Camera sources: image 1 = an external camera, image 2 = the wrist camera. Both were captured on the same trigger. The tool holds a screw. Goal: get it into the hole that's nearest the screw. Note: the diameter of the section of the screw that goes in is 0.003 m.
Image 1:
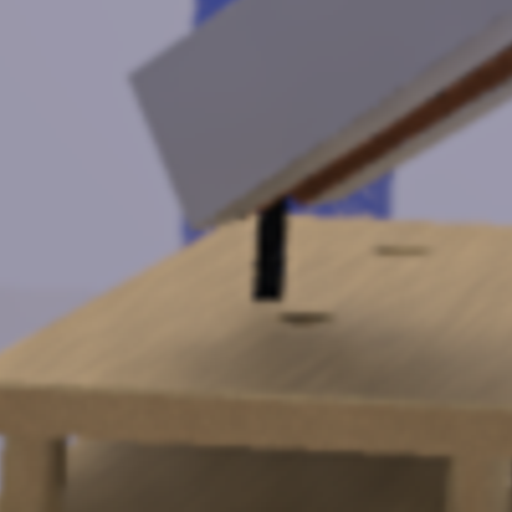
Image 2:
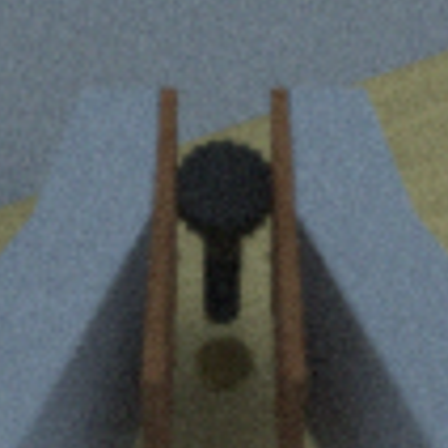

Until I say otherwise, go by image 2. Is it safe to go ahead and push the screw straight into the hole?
Not yet. Move the screw 3.7 mm towards the camera. Then push it straight in.
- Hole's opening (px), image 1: (304, 317)
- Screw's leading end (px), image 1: (267, 299)
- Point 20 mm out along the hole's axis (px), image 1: (317, 76)
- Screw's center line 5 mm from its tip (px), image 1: (271, 238)
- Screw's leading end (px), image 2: (222, 308)
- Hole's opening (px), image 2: (224, 358)
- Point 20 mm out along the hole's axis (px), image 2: (224, 229)
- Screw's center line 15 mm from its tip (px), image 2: (223, 210)
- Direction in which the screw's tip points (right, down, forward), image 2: [-0.01, 0.54, 0.84]
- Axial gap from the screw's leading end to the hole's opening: 1.2 mm
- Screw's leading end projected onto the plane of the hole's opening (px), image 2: (222, 315)
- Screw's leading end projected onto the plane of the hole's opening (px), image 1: (266, 313)
